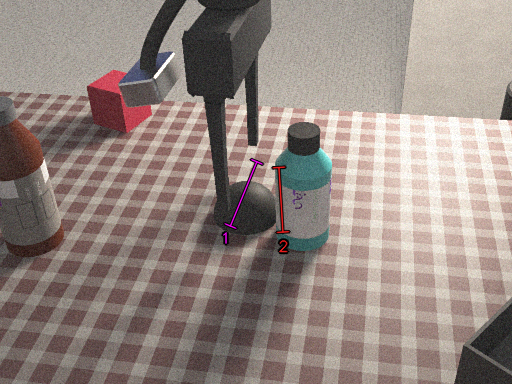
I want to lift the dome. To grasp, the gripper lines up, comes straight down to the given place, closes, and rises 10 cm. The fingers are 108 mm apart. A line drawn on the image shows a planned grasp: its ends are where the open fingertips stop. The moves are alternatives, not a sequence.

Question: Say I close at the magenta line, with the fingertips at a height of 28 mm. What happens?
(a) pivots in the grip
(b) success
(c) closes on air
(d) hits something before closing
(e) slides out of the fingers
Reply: e

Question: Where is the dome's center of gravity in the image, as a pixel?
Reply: [246, 203]

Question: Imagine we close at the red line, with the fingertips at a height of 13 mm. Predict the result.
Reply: A finger hits the bottle on the way in.
